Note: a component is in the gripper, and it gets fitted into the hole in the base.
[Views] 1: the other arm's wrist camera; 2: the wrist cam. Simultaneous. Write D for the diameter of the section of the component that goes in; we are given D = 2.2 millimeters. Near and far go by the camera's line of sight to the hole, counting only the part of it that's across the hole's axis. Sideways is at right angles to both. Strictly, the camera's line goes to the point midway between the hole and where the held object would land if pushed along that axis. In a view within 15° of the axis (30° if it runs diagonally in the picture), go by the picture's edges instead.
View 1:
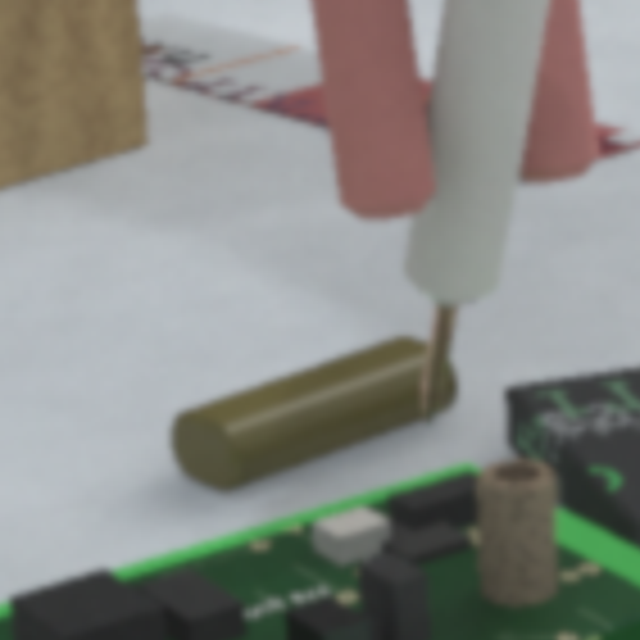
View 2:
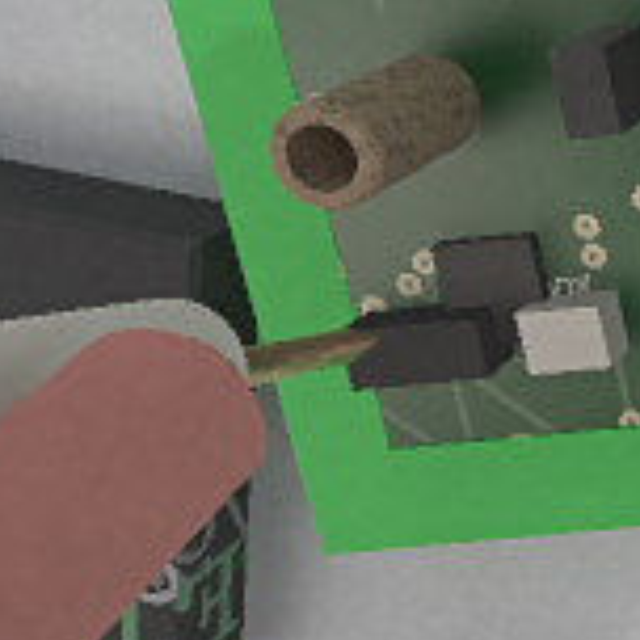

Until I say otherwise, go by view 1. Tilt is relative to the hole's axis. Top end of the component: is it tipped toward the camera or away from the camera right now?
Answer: toward
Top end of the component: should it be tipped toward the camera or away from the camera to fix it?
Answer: away
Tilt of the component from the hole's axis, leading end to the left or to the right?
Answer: left
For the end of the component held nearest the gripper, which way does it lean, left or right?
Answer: right
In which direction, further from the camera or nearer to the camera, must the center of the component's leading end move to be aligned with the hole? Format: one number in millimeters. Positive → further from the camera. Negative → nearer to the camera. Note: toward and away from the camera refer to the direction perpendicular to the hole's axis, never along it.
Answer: -9
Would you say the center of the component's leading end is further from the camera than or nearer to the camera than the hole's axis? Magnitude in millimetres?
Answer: 9 mm further
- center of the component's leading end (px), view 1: [427, 424]
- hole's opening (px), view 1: [516, 472]
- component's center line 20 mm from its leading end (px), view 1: [455, 252]
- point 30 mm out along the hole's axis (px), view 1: [508, 164]
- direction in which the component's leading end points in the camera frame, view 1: [-0.10, 0.78, 0.62]
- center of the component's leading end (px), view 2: [377, 338]
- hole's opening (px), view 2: [321, 158]
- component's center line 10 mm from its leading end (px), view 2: [267, 362]
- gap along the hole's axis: 2 mm
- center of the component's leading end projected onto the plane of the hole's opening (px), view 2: [393, 327]
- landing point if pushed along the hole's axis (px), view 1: [428, 440]
